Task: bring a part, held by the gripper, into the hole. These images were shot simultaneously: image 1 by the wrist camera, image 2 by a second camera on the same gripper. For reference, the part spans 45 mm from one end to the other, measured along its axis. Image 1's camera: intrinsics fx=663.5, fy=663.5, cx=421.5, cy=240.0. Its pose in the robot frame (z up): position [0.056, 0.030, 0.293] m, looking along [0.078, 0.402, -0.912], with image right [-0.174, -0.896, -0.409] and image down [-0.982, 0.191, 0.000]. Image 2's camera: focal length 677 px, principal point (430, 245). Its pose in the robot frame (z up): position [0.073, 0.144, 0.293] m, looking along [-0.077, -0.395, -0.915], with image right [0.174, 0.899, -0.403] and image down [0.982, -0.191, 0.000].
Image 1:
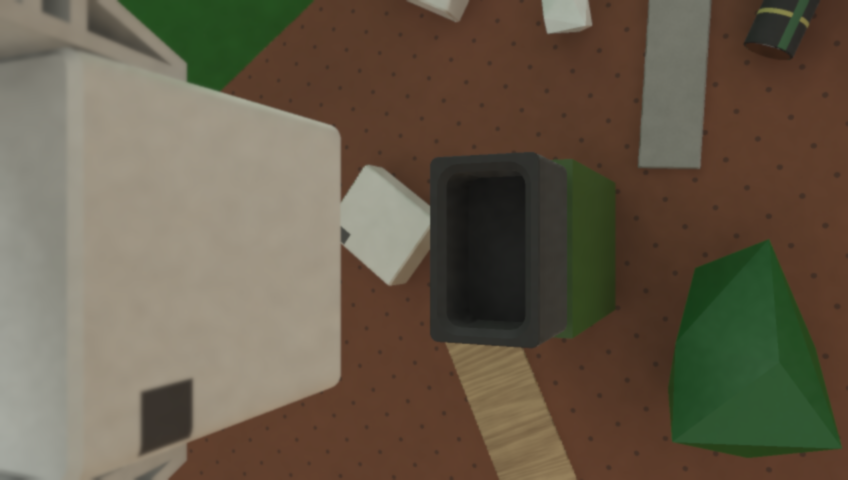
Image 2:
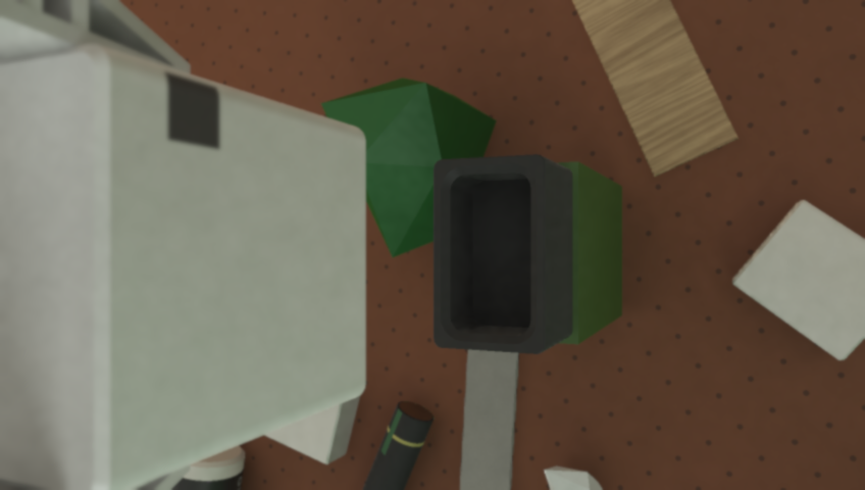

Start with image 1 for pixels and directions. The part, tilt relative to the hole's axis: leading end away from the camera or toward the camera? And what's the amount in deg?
0 deg

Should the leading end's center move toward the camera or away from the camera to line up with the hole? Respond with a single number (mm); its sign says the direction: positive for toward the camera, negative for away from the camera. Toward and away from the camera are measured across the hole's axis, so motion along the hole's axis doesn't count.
1.9

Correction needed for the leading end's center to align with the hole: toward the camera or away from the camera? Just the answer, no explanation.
Toward

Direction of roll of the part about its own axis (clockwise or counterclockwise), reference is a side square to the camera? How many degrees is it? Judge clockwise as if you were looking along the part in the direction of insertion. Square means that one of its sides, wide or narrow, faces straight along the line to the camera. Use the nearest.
Clockwise, 2 deg
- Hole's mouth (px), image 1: (482, 249)
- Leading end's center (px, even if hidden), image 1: (291, 255)
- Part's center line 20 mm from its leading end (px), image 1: (197, 259)
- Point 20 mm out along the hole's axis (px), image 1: (455, 250)
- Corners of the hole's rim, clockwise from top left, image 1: (443, 171), (523, 168), (523, 331), (443, 327)
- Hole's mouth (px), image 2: (487, 253)
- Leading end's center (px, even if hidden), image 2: (313, 261)
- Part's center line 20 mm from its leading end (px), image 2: (220, 265)
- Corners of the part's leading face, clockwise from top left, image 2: (267, 140), (363, 132), (363, 391), (267, 381)
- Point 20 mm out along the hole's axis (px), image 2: (459, 254)
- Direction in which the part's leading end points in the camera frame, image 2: [0.41, 0.00, 0.91]
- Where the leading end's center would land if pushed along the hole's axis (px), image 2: (493, 254)
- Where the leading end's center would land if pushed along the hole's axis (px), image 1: (475, 249)
